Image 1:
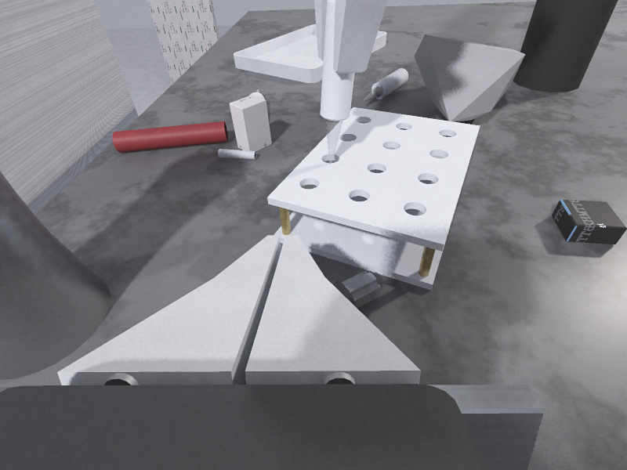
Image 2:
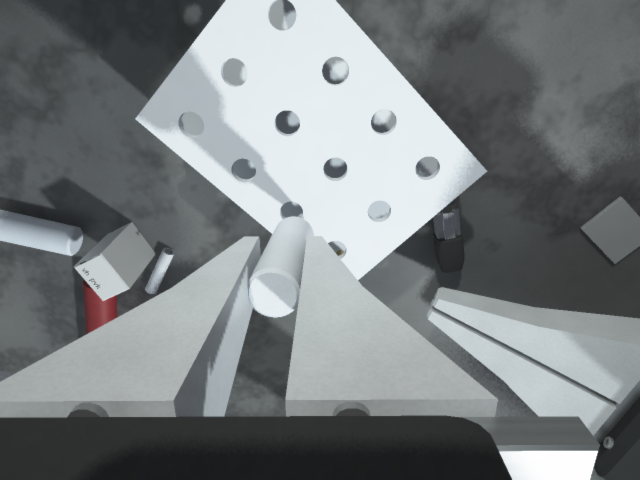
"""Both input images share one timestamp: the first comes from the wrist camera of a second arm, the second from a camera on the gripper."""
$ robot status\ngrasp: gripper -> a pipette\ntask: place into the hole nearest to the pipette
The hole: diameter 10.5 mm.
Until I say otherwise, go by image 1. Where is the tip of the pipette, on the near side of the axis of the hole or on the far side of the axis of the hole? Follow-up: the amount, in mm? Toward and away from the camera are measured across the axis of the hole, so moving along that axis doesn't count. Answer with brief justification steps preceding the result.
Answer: Image 1: leading end at (330, 162), hole at (330, 158)
Image 2: leading end at (301, 215), hole at (291, 212)
Let g be the gap along the axis, d the offset away from image 1's camera, and s the offset to the right in image 1
s ≈ 0.1 mm
In image 1 it looks -2.1 mm out along the axis: 0.87 g + 0.5 d = -2.1
In image 2 it looks 4.6 mm across the axis (right is positive): -0.99 d + 0.17 s = 4.6
Solving: g = 0.2 mm, d = -4.6 mm
So: 4.6 mm to the near side
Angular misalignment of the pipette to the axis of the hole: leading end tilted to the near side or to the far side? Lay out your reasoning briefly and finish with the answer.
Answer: If it were straight, the pipette would be seen about 60° from end-on
It's seen about 65° from end-on
Its tail end leans 65 - 60 = 5° to the far side, so its leading end points to the near side
So: near side
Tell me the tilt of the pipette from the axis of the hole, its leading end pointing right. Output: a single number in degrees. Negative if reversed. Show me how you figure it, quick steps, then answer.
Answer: Leading end at (330, 162)
30 mm back along its center line: (335, 108)
If it were straight, that would be at (330, 110)
The difference has a component of 5.1 px right
At about 1.95 px/mm, that's 5.1 / 1.95 = 2.6 mm
Its tail end leans asin(2.6 / 30) = 5° that way, so its leading end points left
So: -5
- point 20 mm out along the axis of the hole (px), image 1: (330, 125)
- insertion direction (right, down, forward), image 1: [0.04, 0.74, 0.67]
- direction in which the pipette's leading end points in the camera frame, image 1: [-0.05, 0.80, 0.60]
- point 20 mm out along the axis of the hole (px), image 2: (288, 231)
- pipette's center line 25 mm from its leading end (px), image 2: (294, 233)
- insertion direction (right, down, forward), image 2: [0.01, -0.44, 0.90]
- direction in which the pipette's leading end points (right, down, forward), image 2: [0.06, -0.33, 0.94]
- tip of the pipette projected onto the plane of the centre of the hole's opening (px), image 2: (301, 215)
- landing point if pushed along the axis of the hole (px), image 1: (330, 162)
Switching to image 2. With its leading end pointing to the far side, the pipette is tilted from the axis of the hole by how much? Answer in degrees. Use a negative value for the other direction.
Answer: +6
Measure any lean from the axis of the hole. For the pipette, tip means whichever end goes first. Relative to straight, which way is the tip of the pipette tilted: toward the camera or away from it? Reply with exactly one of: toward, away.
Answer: away
